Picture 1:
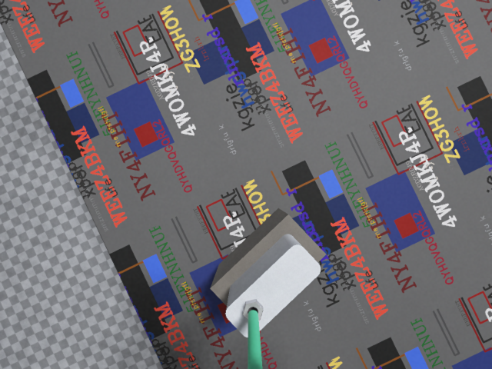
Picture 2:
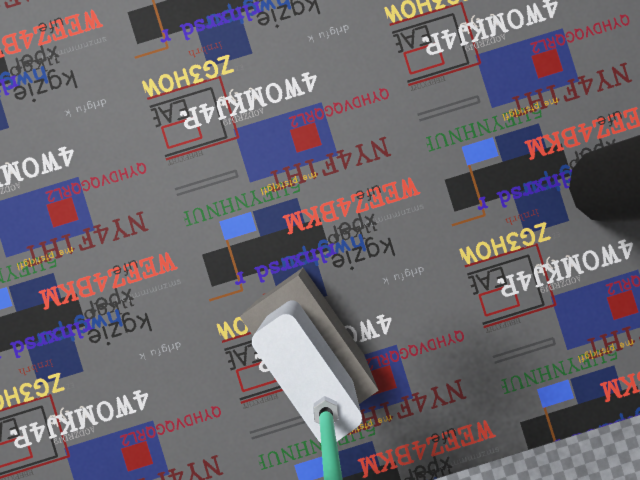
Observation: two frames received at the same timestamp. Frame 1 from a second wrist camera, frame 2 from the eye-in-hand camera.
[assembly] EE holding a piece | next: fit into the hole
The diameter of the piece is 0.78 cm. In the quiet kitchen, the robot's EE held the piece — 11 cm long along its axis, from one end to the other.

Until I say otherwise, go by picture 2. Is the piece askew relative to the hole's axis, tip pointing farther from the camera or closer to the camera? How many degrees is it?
Closer, 0.5°
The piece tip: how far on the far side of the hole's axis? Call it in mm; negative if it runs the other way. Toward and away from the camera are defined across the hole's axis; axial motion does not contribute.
+0.1
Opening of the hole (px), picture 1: x=253, y=312
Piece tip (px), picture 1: x=253, y=315
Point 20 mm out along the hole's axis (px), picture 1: x=253, y=325
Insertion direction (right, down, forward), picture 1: [0.00, 0.01, 1.00]
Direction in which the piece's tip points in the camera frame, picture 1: [0.01, -0.02, 1.00]
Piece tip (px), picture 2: x=326, y=418
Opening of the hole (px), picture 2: x=325, y=414
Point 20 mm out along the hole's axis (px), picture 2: x=326, y=432
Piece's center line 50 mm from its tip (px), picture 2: x=332, y=475
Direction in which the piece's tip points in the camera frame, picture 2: [-0.04, 0.00, 1.00]
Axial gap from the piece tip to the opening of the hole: 5.1 mm
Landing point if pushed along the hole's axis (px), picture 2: x=325, y=414
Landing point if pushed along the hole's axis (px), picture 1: x=252, y=312
